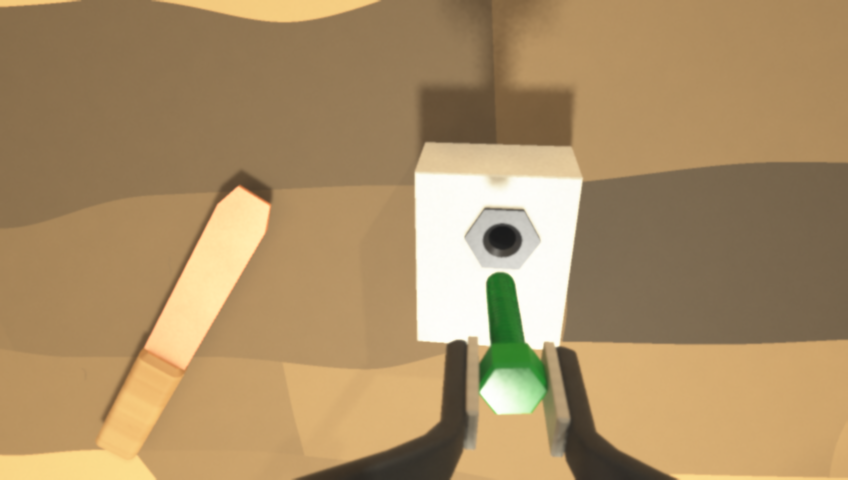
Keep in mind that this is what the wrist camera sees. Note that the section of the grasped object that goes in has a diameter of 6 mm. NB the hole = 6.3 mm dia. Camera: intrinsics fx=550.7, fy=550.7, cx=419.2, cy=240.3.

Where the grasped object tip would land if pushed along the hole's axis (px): (499, 238)

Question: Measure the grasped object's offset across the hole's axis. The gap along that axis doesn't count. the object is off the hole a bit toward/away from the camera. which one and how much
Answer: toward, 0.7 mm

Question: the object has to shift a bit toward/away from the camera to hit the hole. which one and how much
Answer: away, 0.7 mm
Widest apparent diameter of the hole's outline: 28 px
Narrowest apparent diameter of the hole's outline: 24 px
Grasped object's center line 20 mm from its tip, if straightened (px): (500, 349)
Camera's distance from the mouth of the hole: 12.6 cm

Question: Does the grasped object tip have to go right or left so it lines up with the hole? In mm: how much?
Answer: 0.5 mm right
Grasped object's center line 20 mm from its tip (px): (507, 344)

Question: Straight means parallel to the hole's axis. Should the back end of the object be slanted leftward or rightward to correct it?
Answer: It should be slanted leftward.

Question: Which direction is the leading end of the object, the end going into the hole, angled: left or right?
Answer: left
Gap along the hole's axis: 19.1 mm
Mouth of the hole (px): (502, 240)

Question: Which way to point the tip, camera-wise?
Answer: Toward the camera.
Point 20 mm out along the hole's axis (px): (502, 289)
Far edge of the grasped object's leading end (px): (500, 296)
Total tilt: 5°
